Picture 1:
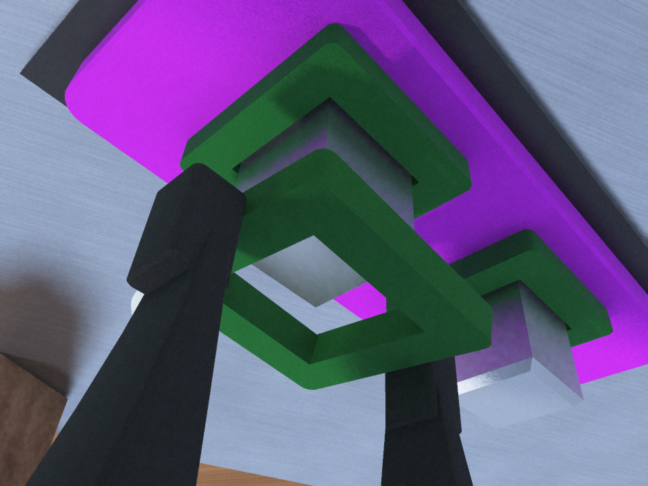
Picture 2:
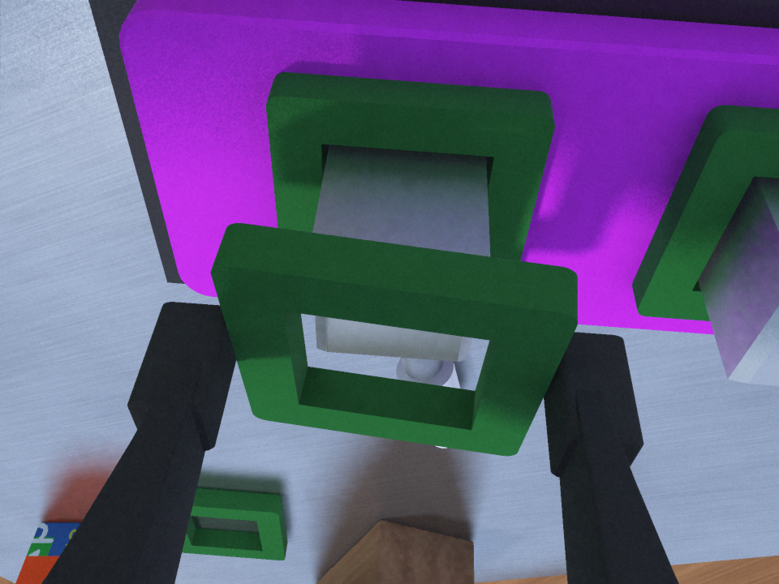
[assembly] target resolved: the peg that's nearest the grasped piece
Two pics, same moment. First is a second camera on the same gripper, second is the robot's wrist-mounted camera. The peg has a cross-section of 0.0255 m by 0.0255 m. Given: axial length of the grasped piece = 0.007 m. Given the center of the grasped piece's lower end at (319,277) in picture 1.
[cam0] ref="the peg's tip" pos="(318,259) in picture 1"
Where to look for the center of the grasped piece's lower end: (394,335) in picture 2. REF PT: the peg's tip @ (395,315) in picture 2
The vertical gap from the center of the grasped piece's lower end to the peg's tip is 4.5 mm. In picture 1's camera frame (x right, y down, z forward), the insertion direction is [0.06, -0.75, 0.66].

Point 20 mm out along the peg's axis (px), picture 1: (309,354)
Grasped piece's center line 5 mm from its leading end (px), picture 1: (313,300)
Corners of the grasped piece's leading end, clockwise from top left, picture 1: (151,245), (326,142), (497,311), (315,362)
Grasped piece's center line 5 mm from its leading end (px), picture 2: (389,364)
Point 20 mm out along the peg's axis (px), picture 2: (387,429)
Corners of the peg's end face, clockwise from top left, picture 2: (323,261), (474,272), (457,361), (326,351)
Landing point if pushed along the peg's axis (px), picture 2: (395,311)
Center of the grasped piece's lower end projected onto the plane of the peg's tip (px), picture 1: (321,257)

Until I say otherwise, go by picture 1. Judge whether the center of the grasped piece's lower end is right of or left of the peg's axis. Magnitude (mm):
Right, 0.6 mm

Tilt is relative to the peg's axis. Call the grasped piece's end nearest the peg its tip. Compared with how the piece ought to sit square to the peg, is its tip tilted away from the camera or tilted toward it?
Toward it

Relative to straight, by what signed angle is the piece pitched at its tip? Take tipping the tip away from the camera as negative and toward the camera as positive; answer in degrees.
+2°

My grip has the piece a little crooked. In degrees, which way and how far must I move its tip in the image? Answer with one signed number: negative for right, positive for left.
8°

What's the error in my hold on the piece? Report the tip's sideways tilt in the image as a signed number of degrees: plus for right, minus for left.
8°

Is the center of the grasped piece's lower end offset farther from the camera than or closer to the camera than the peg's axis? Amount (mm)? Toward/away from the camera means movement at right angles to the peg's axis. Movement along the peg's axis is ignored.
Closer, 0.6 mm

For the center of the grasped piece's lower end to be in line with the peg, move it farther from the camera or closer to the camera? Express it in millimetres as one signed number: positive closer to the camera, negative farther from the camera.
-0.6

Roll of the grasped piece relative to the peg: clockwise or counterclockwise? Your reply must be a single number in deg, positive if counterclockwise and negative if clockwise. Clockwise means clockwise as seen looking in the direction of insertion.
0

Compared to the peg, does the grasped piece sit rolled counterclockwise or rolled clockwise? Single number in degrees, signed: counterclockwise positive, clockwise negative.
0

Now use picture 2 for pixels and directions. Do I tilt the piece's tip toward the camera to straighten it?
No.
